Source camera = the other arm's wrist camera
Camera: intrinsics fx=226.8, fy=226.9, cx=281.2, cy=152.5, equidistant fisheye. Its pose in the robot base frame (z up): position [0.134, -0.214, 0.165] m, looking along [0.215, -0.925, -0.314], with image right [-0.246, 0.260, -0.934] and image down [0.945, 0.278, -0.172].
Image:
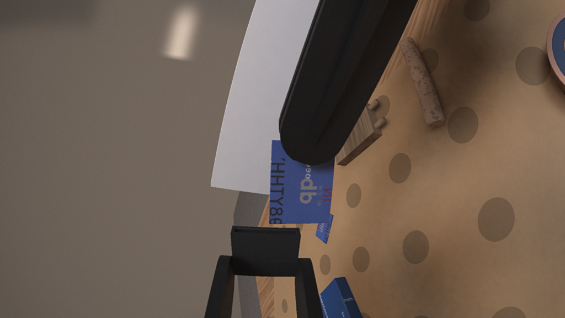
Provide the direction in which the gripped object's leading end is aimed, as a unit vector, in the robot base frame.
[0.97, 0.17, -0.16]
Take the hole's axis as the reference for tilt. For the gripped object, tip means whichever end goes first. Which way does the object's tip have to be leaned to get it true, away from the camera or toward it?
Away
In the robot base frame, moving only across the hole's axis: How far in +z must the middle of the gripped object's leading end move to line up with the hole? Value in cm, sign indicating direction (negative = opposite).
1.26
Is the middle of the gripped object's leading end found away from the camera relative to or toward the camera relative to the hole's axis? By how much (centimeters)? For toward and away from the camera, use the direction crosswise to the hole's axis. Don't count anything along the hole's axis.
0.17 cm away
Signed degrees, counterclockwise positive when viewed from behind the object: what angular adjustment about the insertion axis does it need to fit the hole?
-3.9
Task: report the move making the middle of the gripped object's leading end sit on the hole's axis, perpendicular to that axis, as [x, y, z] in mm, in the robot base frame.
[2.6, -2.3, 12.6]
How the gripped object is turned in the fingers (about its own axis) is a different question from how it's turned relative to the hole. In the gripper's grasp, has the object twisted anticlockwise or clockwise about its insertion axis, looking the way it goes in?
Anticlockwise
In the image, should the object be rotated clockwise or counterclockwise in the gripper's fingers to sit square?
clockwise
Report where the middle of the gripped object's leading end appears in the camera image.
(299, 222)
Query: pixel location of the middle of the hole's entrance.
(265, 231)
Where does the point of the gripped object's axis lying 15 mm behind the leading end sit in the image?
(301, 186)
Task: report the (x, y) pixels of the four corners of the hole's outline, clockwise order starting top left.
(235, 228), (295, 230), (296, 233), (234, 231)
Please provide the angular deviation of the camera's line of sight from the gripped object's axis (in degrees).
66.8
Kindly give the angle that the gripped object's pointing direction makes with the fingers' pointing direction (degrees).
24.5
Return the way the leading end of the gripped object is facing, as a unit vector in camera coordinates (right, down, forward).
[-0.05, 0.99, 0.10]
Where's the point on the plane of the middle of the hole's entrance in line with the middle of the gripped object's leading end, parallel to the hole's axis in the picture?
(298, 230)
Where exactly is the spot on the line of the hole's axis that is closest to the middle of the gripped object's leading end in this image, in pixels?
(266, 223)
